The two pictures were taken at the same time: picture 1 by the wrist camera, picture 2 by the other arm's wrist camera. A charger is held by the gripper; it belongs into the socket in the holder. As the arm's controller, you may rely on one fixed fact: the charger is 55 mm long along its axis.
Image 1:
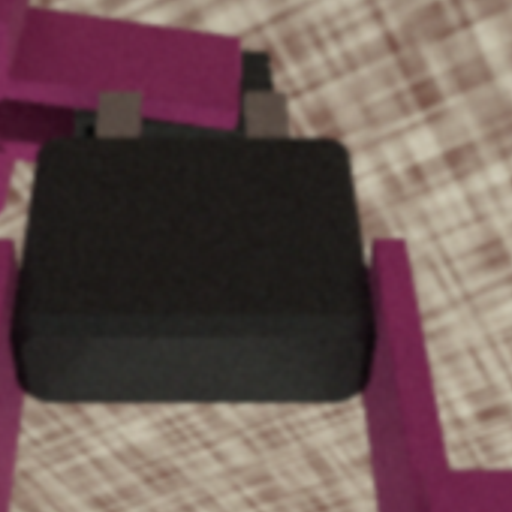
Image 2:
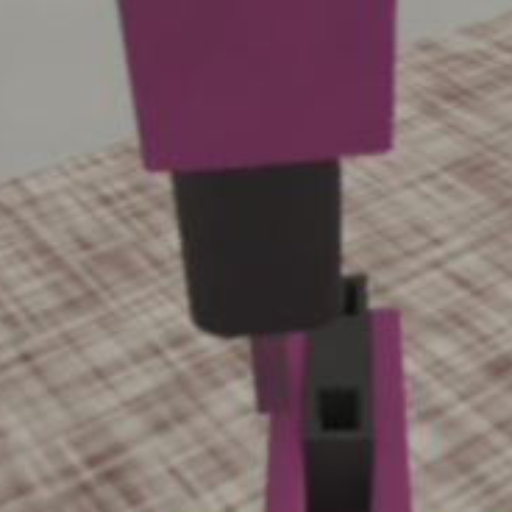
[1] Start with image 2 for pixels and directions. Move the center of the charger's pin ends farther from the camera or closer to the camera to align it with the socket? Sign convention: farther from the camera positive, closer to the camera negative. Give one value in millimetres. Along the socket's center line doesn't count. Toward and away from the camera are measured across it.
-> -1.9

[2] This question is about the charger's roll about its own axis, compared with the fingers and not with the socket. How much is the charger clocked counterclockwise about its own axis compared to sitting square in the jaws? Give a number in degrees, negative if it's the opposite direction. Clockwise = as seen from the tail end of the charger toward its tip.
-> 0

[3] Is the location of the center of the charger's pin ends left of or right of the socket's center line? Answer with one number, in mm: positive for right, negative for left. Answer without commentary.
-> -9.3

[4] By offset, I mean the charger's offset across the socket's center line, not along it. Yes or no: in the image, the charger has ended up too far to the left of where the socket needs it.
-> Yes

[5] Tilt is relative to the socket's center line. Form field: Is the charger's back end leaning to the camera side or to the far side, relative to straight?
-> The back end leans 2° to the camera side.

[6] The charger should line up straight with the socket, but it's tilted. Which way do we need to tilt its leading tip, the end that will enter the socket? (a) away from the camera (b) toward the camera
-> b

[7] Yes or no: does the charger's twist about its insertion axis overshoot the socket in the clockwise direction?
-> No
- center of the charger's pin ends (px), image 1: (193, 101)
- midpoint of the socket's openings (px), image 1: (176, 145)
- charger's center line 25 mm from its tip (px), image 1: (193, 207)
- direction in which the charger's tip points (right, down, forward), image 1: [0.00, -0.72, 0.70]
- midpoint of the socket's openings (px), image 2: (338, 349)
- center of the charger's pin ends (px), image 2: (264, 338)
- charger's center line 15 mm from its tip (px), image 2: (256, 241)
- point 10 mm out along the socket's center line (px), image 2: (338, 285)
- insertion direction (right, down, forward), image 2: [0.00, 0.75, 0.66]
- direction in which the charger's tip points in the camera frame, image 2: [0.01, 0.73, 0.69]
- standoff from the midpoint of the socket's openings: 0.6 mm
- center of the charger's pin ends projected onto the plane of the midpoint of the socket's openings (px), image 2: (264, 342)
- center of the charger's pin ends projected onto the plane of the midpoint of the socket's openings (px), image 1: (193, 98)

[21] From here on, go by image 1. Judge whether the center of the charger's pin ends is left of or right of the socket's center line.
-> right

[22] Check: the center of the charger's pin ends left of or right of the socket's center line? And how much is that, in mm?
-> 3.0 mm right
